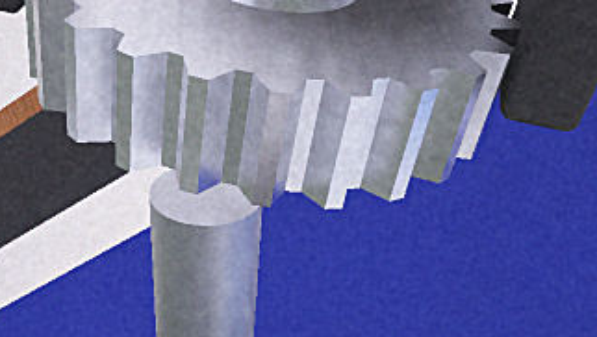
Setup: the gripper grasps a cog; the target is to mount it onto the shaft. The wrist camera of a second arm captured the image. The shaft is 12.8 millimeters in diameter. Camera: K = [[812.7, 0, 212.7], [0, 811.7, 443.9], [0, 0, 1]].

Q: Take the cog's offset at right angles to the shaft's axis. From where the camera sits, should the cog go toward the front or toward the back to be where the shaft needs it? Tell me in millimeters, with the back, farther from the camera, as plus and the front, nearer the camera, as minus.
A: +1.0 mm

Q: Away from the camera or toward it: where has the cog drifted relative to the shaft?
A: Toward it

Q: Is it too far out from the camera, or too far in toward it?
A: Too far in toward the camera, 1.0 mm.

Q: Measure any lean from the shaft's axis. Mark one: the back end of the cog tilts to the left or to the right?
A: right

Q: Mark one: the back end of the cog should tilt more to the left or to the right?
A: left

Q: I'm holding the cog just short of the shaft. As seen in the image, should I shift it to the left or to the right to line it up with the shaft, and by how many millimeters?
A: To the left, 5.3 mm

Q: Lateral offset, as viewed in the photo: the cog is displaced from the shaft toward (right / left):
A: Right

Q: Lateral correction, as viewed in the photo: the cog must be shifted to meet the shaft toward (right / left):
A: Left
